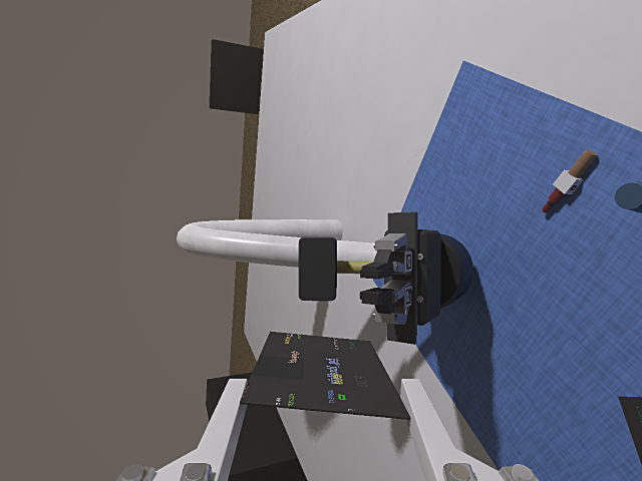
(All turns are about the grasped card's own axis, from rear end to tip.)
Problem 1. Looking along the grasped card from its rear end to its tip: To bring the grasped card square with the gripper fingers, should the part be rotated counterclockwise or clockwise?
Counterclockwise
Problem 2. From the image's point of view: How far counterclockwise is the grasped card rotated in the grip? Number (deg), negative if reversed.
-5.7
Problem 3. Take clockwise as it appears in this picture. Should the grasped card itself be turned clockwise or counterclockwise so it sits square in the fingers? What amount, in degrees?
Counterclockwise, 5.7°
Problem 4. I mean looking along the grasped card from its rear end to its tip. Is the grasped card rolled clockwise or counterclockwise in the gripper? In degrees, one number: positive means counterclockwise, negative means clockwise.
-5.7
